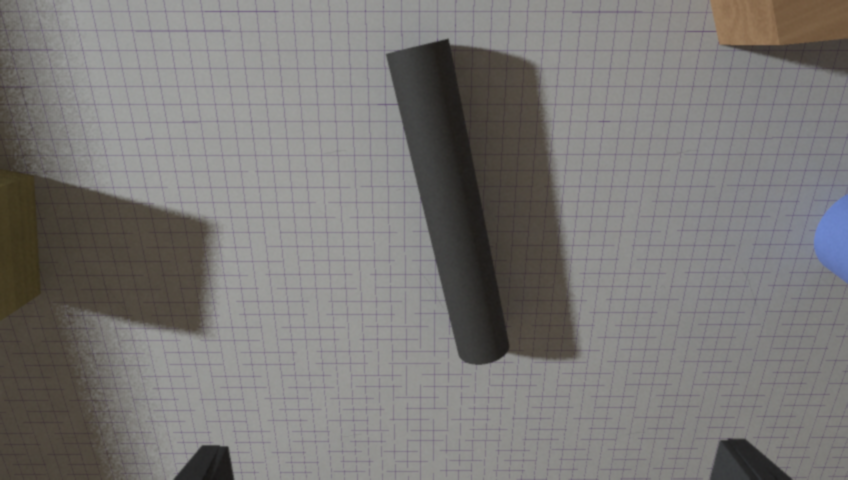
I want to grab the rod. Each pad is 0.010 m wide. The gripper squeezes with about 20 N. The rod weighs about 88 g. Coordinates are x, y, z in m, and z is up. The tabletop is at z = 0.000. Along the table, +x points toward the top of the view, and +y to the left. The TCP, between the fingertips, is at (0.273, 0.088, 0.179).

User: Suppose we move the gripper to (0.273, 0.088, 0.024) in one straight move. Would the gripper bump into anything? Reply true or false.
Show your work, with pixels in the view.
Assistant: Path of the gripper's tip: (474, 462) to (439, 208)
Height above the table: 0.179 m to 0.024 m
Nothing is in the way.
Answer: false

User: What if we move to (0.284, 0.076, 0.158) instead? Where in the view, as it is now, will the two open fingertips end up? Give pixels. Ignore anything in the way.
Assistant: (314, 347) and (727, 343)

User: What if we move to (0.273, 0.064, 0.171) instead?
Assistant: (364, 434) and (808, 428)

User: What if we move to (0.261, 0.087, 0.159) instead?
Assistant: (272, 436) and (658, 432)
